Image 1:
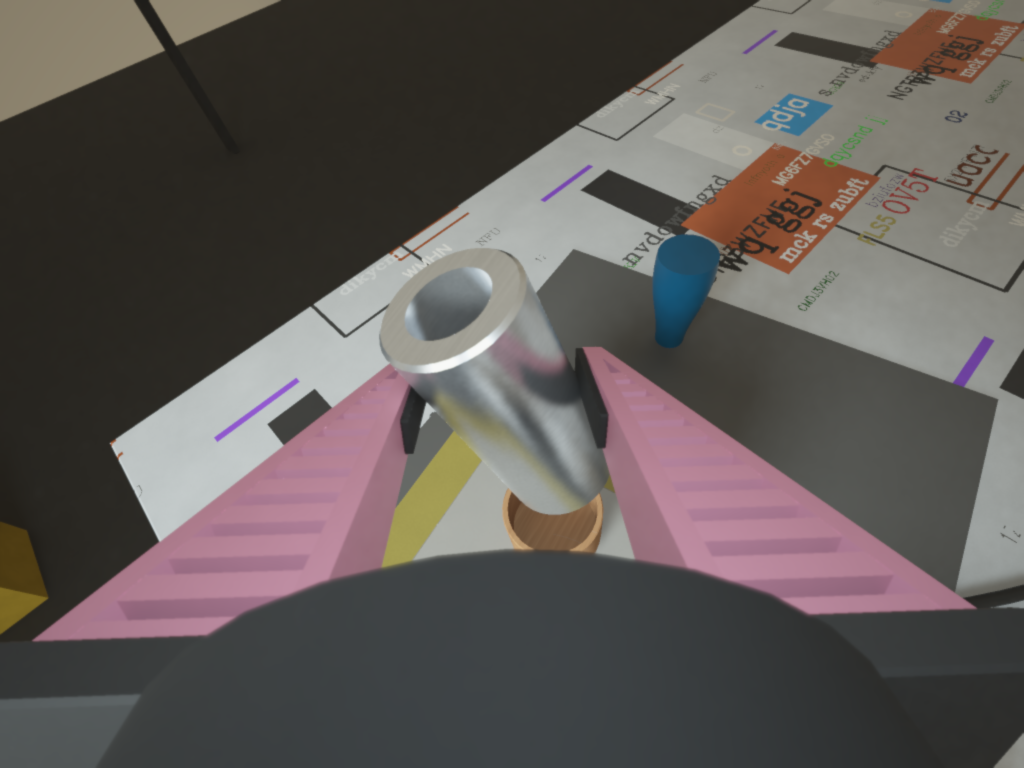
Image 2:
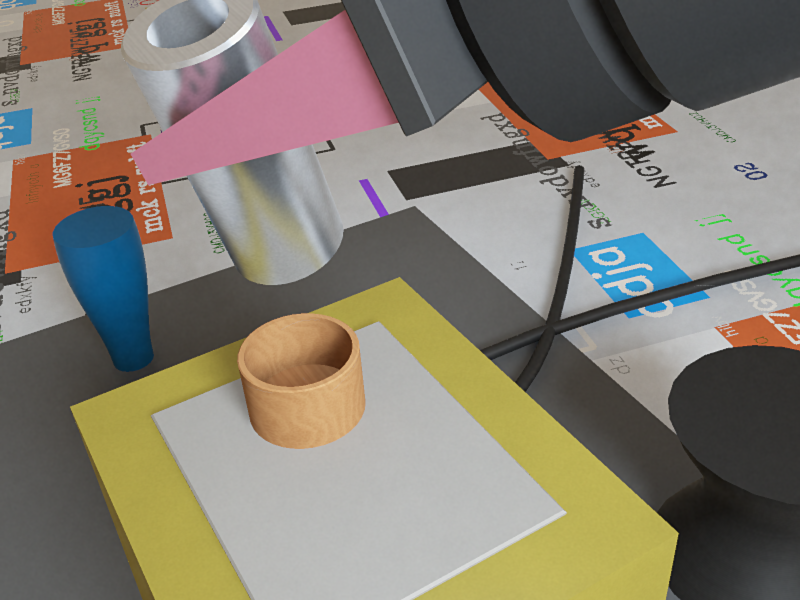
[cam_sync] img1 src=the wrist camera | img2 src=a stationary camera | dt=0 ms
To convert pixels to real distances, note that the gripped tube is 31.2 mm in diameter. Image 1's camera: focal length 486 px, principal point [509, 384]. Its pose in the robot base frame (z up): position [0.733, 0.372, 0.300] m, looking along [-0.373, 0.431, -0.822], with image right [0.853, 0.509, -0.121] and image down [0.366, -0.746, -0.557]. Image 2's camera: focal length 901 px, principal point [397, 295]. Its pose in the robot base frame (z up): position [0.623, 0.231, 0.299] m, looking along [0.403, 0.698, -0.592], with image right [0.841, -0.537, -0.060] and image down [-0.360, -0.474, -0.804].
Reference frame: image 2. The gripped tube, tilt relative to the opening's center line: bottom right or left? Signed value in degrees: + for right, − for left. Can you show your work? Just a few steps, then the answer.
Bottom at [287, 240]
50 mm back along its center line: [219, 91]
If it were straight, that would be at [259, 63]
The difference has a component of 43.6 px left
At about 4.34 px/mm, that's 43.6 / 4.34 = 10.0 mm
Its top leans asin(10.0 / 50) = 12° that way, so its bottom points right
So: 12
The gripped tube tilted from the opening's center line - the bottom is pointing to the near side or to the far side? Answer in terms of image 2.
far side
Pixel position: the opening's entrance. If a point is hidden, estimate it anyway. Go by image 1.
[552, 507]
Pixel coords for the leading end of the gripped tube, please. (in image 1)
[559, 462]
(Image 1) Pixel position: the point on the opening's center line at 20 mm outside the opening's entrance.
[548, 485]
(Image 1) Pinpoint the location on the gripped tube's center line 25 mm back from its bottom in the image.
[528, 419]
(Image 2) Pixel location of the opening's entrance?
[298, 350]
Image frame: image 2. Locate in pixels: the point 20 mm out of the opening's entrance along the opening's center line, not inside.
[289, 294]
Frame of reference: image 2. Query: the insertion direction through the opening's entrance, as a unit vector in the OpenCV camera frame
[0.06, 0.80, 0.59]
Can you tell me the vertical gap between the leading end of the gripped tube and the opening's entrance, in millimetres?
35.1 mm
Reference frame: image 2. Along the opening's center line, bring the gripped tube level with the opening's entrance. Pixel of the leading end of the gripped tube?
[303, 341]
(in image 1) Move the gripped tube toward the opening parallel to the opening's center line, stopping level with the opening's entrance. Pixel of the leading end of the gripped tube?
[562, 505]
